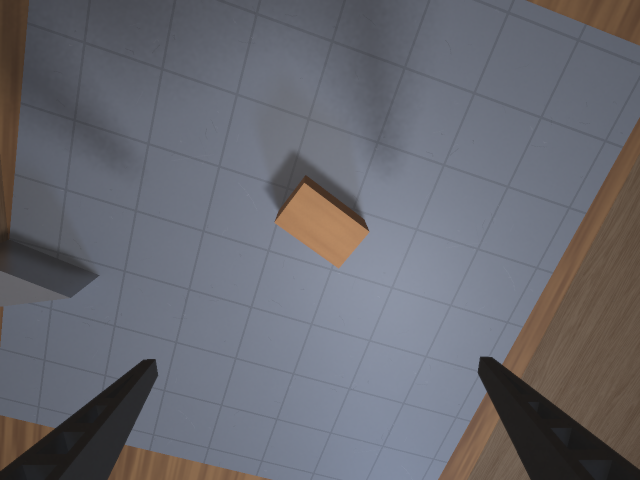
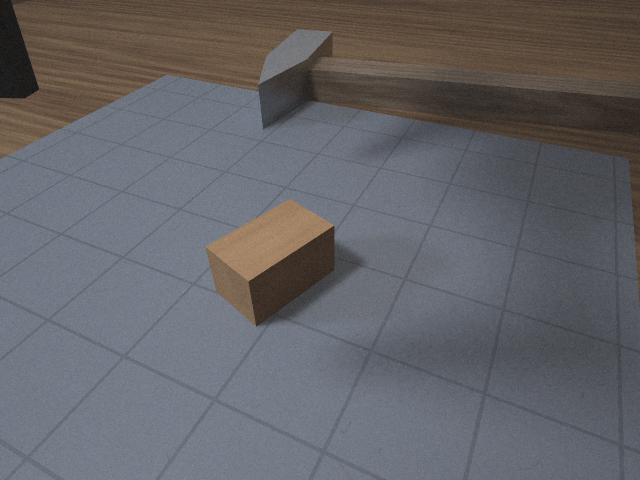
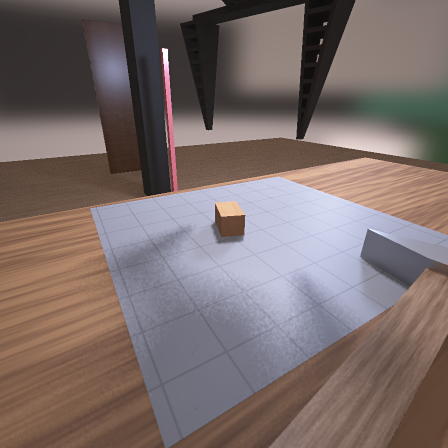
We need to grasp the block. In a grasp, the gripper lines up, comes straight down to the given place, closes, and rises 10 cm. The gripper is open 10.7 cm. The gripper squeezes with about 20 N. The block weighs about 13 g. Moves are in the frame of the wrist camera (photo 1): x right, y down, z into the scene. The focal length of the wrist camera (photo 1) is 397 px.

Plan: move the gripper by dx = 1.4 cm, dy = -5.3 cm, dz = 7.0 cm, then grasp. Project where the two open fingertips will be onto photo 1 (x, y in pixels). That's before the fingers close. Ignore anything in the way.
(241, 219) and (452, 217)

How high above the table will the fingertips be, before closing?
1.3 cm

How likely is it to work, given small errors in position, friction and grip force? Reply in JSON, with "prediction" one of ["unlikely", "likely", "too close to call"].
{"prediction": "likely"}
